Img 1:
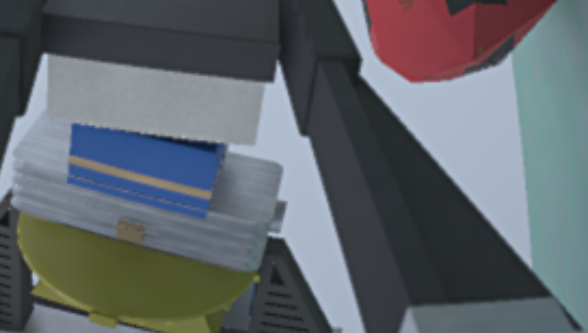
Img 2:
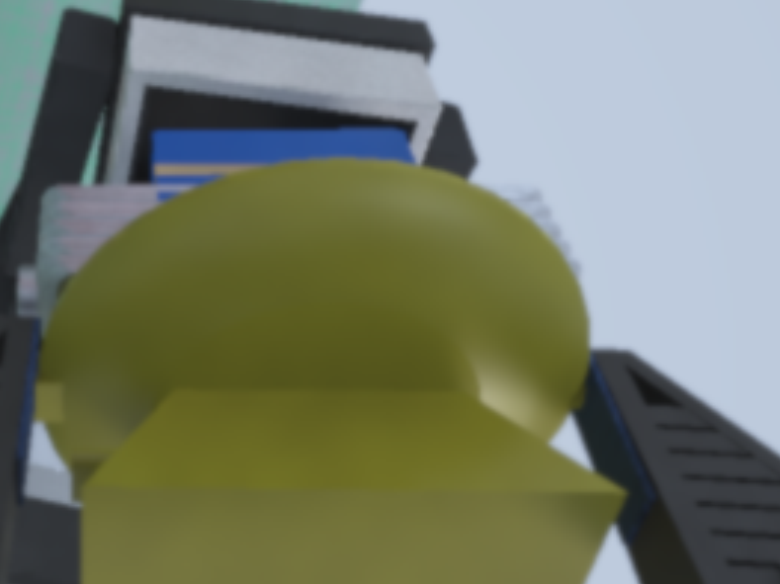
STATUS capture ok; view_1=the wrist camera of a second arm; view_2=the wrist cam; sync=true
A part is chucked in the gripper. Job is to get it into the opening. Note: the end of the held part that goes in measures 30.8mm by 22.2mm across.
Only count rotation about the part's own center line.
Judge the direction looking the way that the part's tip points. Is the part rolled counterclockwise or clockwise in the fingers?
Counterclockwise
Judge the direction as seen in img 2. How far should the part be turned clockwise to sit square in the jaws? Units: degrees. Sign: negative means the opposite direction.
+2
